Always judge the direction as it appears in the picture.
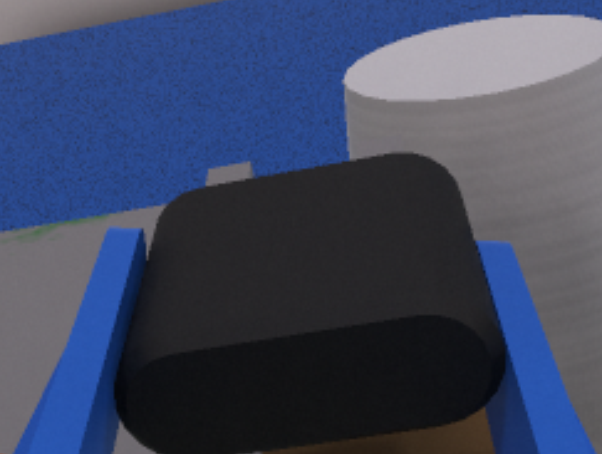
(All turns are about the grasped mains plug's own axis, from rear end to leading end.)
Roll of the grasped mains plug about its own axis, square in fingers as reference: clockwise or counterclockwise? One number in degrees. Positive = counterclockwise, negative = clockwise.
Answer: 13.3
